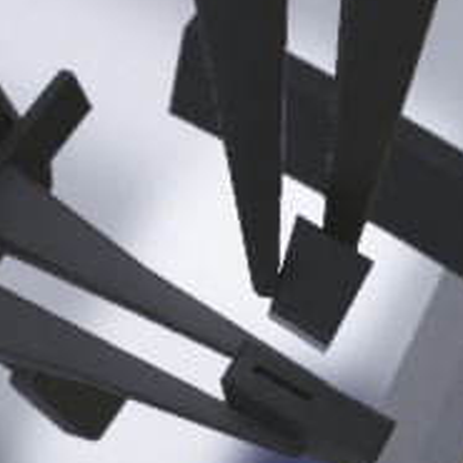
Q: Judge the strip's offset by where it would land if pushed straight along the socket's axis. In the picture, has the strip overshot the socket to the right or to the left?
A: It has overshot to the right.
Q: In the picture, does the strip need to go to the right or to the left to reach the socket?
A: It needs to go to the left.
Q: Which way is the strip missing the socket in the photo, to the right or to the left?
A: It's missing it to the right.
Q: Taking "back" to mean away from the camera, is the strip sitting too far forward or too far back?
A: too far back
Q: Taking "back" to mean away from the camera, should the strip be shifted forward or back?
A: forward
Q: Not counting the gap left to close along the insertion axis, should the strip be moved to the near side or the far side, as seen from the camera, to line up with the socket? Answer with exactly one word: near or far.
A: near
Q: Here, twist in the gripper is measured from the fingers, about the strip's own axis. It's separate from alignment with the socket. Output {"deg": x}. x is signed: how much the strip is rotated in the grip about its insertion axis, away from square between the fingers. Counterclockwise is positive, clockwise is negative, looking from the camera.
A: {"deg": -27}
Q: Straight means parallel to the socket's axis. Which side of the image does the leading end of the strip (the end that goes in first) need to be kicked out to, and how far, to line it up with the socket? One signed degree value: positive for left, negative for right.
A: -7°
